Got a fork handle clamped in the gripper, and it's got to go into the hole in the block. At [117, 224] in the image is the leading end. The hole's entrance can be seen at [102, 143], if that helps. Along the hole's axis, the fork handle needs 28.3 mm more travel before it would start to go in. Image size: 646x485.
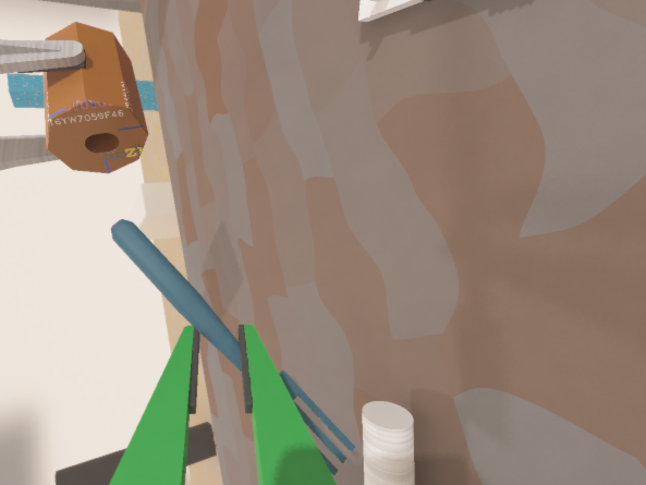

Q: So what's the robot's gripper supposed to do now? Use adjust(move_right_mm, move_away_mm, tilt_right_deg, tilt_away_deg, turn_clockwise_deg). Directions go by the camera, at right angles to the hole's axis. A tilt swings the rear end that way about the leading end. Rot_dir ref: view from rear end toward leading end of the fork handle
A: adjust(-1.0, -19.2, -31, -9, 4)
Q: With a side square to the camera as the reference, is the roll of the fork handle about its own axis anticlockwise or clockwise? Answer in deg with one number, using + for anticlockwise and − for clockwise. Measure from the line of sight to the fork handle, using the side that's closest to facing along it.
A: -6
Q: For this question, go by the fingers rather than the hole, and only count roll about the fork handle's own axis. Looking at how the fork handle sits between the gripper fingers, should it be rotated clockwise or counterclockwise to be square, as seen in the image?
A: Counterclockwise
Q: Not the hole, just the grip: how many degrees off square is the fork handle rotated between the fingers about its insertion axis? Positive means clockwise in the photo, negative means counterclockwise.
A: 10°
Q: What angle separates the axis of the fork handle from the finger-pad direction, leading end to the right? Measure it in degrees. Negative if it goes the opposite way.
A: -43
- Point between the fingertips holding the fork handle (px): [219, 328]
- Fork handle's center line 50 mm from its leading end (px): [197, 311]
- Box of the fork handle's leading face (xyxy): [110, 218, 123, 229]
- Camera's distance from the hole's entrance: 15.6 cm
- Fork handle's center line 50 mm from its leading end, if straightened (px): [134, 340]
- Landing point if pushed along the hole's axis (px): [109, 173]
